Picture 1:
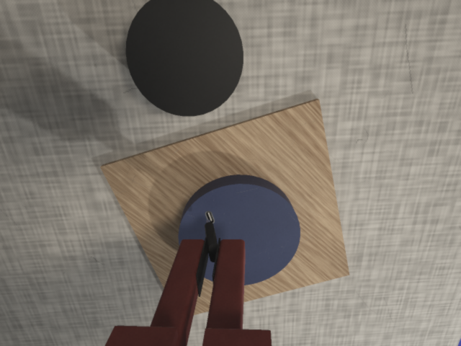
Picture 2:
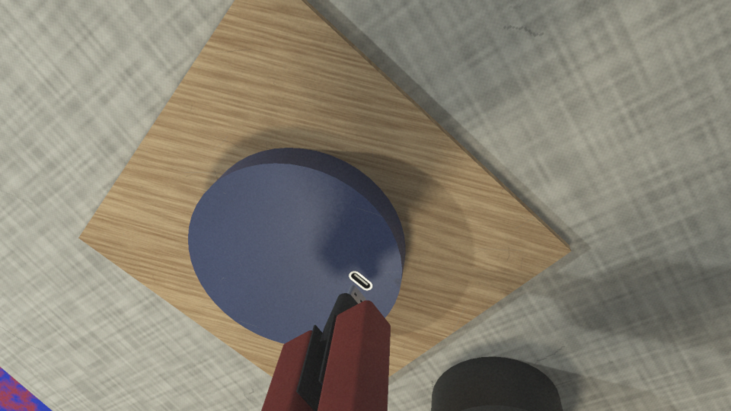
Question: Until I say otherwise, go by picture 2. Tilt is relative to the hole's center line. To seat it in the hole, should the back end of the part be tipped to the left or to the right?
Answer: right
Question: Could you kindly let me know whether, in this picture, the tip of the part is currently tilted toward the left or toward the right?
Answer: The tip is tilted toward the right.
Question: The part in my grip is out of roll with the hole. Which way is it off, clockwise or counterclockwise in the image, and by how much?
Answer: Clockwise, by 14°.
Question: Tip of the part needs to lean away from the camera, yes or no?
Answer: Yes
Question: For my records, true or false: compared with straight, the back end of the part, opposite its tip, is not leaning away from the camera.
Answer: False
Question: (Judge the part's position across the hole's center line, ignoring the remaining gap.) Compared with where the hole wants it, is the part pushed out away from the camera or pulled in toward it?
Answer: Pulled in
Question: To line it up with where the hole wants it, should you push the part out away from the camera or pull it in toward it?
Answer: Push out
